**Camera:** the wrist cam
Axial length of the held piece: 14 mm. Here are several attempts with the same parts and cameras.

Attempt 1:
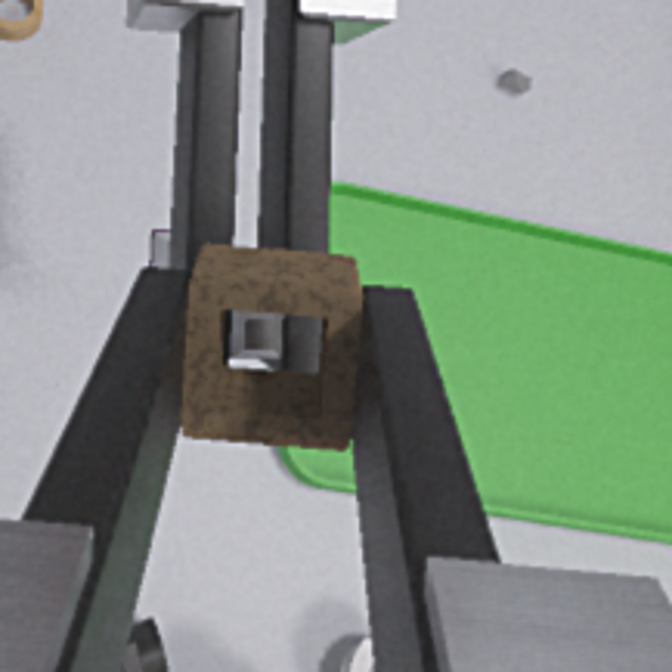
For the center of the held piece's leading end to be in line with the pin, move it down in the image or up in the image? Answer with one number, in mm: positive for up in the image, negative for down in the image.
-4.0
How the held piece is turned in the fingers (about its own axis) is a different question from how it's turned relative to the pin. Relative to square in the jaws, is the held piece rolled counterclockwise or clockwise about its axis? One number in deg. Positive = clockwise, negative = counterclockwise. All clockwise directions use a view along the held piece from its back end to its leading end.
0

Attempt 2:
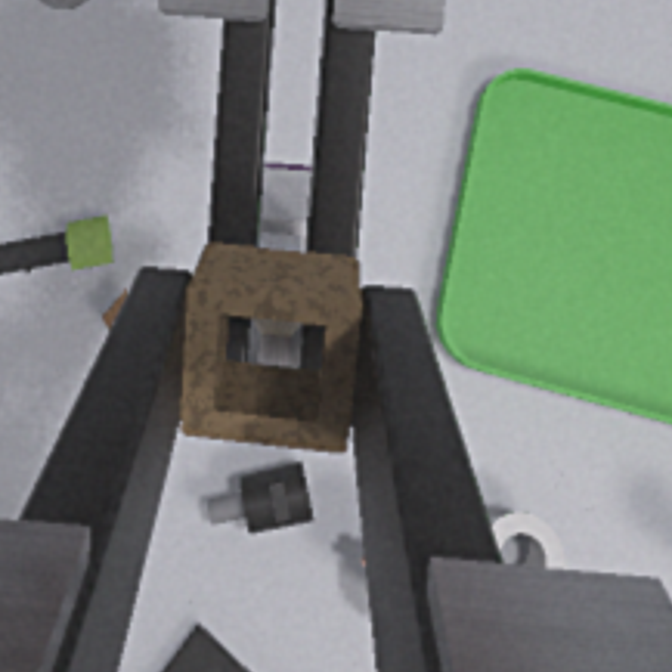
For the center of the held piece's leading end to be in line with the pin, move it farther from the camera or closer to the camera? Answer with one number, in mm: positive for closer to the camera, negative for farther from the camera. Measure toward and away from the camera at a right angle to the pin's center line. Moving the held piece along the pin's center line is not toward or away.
-9.0
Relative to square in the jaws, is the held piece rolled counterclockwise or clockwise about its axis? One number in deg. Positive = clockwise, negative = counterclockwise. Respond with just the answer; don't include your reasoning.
0

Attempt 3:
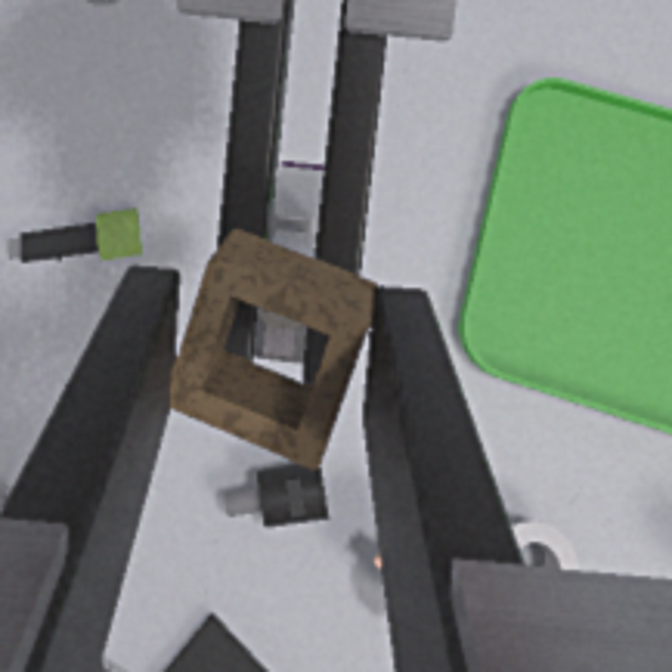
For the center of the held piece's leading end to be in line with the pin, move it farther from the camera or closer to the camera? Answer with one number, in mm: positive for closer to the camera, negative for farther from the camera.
-9.4
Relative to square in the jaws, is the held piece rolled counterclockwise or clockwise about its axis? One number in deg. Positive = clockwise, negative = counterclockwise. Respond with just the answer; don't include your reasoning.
14

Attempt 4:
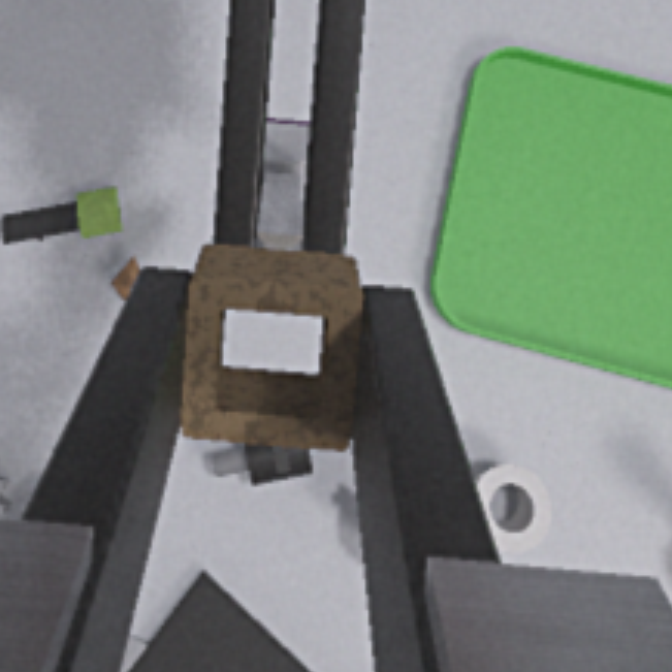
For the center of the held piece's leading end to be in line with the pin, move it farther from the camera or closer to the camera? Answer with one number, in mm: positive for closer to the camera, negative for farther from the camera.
0.0
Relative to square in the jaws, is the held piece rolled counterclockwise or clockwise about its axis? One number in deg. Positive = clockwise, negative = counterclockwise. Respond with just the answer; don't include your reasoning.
0

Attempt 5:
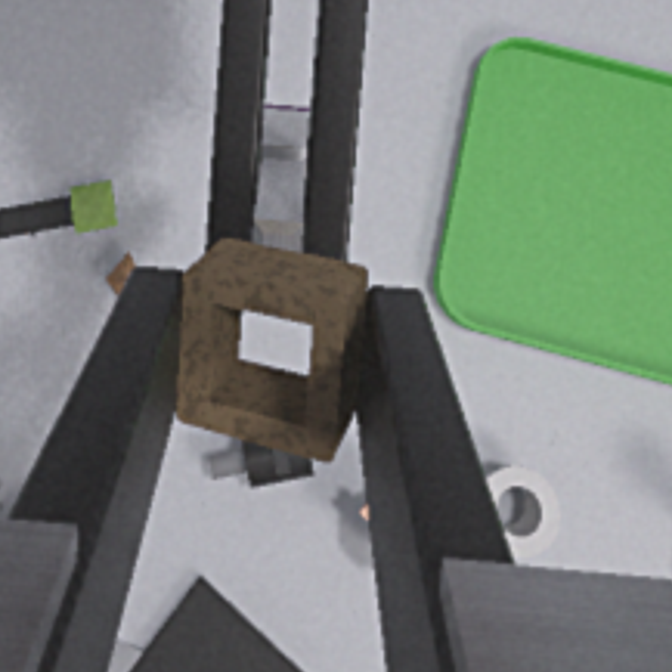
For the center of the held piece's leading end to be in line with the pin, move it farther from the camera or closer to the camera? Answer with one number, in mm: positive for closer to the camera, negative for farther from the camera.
6.5
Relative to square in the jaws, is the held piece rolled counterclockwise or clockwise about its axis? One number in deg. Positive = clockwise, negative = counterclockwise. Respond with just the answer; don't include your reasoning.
0

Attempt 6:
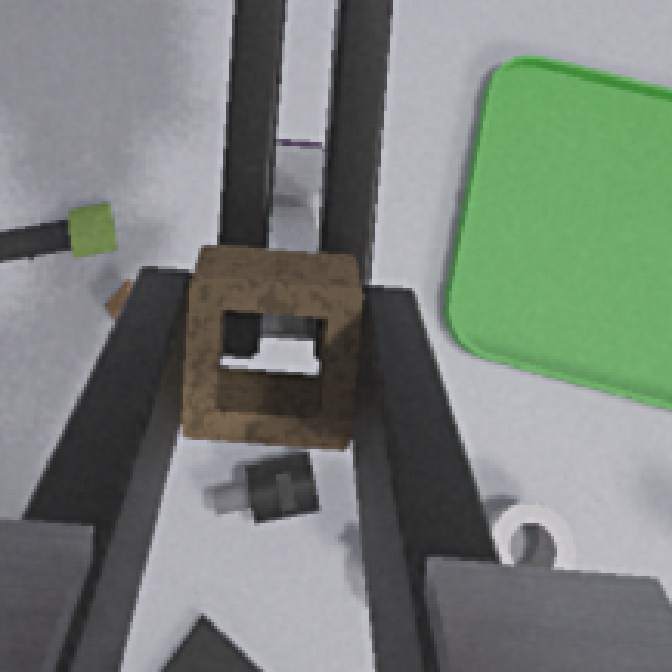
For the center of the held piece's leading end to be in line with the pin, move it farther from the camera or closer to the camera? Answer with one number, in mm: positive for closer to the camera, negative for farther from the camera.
-0.6
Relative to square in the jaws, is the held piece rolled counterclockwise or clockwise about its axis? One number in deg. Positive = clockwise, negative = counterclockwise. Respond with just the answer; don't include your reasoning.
0

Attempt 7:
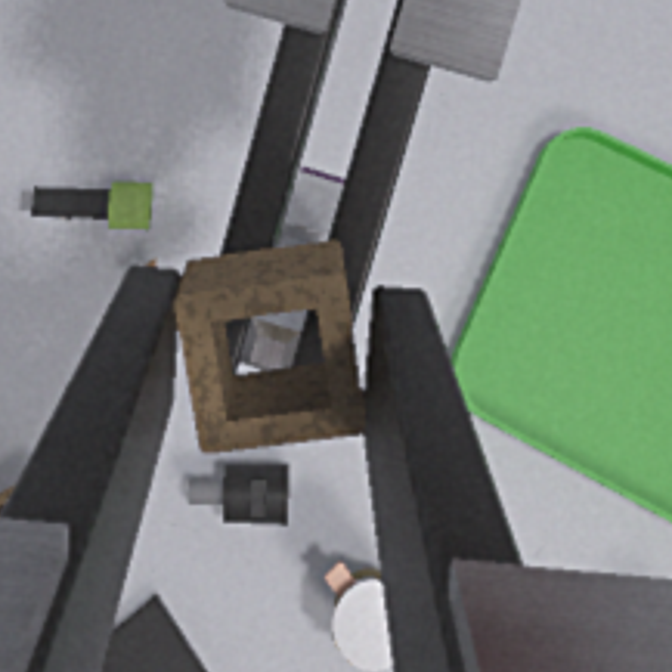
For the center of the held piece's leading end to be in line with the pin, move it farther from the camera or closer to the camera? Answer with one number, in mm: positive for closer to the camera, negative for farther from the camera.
-10.5
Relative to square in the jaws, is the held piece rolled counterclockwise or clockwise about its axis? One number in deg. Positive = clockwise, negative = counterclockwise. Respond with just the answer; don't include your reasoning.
-12

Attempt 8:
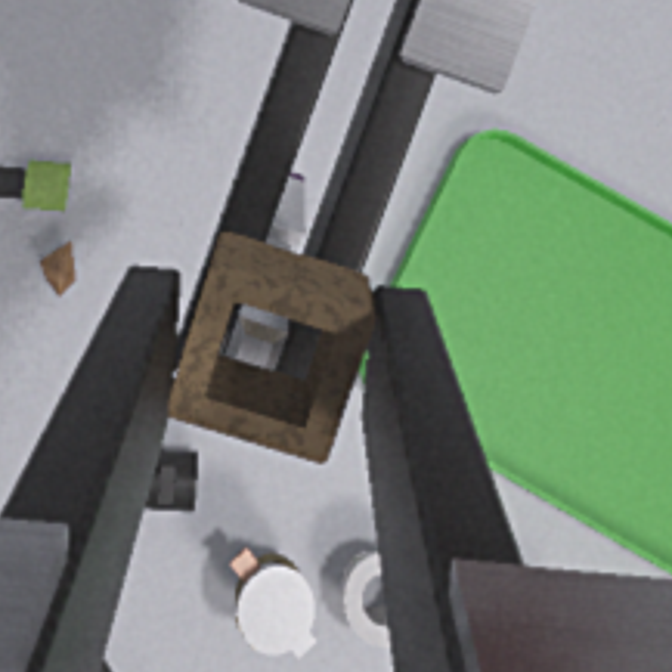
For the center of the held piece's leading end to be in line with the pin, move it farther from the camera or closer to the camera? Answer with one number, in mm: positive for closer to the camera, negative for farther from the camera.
-9.9
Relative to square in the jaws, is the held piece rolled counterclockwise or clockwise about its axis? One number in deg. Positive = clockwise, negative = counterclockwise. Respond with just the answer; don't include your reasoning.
13
